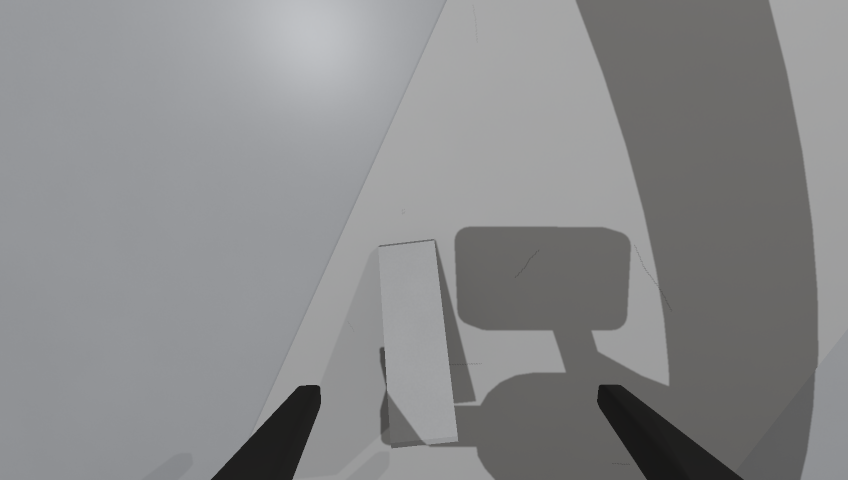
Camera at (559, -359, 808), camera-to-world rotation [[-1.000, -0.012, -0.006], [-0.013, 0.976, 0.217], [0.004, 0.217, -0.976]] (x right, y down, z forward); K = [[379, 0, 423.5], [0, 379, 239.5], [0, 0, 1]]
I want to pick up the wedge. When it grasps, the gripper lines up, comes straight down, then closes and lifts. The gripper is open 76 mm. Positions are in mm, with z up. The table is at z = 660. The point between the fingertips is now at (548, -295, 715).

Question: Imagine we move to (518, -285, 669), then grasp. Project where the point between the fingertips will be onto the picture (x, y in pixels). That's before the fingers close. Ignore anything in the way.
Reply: (523, 344)

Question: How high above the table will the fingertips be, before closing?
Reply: 9 mm

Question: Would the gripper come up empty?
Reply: Yes.
